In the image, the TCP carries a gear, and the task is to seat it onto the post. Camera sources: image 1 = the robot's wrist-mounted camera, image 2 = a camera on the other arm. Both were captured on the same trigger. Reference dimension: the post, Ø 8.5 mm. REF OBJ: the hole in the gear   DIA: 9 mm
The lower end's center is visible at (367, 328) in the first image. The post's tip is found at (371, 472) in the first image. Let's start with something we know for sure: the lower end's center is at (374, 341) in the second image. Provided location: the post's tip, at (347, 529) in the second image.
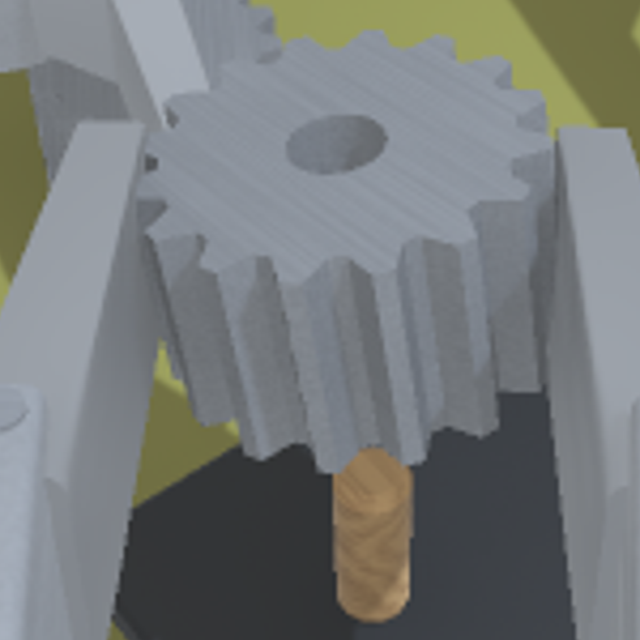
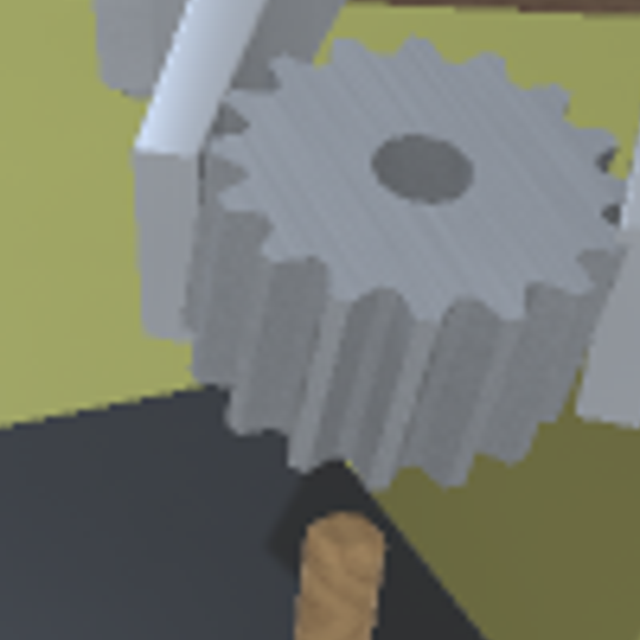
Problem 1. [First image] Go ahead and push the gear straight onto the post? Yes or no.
No. Tilt the gear's back end 6.9 degrees right and 11.4 degrees to the near side, pivoting on its lower end. Move the gear 0.7 mm to the near side. Then guide it straight on.
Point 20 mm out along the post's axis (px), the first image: (370, 361)
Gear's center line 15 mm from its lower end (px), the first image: (346, 203)
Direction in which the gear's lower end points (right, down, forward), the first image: [0.11, 0.85, 0.51]
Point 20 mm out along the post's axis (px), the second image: (368, 373)
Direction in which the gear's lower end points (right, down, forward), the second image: [-0.05, 0.59, 0.80]
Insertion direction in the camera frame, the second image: [0.00, 0.76, 0.65]
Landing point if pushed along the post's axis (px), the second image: (348, 534)
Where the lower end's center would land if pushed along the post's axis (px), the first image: (368, 467)
